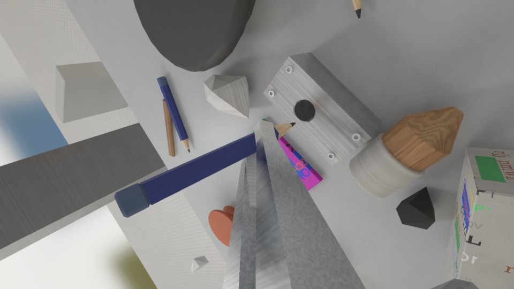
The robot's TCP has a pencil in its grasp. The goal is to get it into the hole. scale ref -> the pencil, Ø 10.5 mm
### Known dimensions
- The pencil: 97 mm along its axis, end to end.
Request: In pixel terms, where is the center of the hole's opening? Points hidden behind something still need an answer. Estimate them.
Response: [303, 111]

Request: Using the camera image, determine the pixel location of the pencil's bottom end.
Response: [295, 123]

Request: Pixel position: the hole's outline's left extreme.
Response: [293, 108]

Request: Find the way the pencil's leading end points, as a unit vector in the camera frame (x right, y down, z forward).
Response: [0.77, -0.36, 0.52]

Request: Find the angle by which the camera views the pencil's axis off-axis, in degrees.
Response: 47°

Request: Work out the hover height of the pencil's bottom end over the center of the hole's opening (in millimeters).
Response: 14.0 mm

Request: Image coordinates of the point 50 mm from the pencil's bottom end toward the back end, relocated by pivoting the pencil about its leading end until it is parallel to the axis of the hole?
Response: [243, 157]

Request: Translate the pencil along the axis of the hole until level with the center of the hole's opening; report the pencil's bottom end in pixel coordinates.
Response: [305, 116]

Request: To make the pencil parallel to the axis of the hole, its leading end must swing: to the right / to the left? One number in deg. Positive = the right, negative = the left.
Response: -14

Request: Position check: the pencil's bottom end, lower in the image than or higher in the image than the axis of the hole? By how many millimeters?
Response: lower, 3.4 mm

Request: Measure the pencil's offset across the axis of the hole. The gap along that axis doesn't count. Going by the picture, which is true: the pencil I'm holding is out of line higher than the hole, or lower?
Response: lower

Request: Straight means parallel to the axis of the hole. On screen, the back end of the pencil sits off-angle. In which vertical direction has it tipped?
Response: Down

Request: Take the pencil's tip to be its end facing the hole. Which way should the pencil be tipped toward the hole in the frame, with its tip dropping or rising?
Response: dropping
